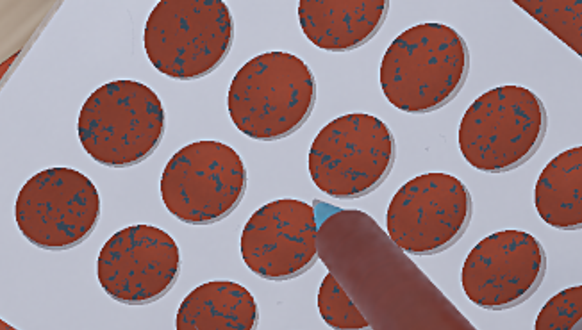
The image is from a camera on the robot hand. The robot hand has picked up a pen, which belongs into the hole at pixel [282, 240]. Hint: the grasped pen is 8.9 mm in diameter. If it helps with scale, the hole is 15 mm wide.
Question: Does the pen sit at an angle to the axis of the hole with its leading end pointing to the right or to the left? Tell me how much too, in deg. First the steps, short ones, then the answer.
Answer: Leading end at (315, 201)
50 mm back along its center line: (405, 310)
If it were straight, that would be at (424, 309)
The difference has a component of 19.0 px to the left
At about 8.2 px/mm, that's 19.0 / 8.2 = 2.3 mm
Its tail end leans asin(2.3 / 50) = 3° that way, so its leading end points to the right
=> 3° right

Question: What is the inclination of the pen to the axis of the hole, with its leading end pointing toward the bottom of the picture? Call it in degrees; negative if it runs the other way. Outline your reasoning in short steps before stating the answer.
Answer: Leading end at (315, 201)
50 mm back along its center line: (405, 310)
If it were straight, that would be at (424, 309)
The difference has a component of 0.9 px toward the bottom of the picture
At about 7.86 px/mm, that's 0.9 / 7.86 = 0.1 mm
Its tail end leans asin(0.1 / 50) = 0° that way
=> 0

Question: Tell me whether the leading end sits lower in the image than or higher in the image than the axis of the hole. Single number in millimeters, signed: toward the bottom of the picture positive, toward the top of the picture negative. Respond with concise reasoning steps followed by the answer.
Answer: Leading end at (315, 201), hole at (282, 240)
Gap along the axis ≈ 28.3 mm
Pushed straight in, it lands at (271, 158)
Its miss has a component of 82.0 px toward the top of the picture
Scale that way ≈ 5.61 px/mm
Offset = 82.0 / 5.61 = 14.6 mm
=> -14.6
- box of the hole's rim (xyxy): [240, 199, 325, 280]
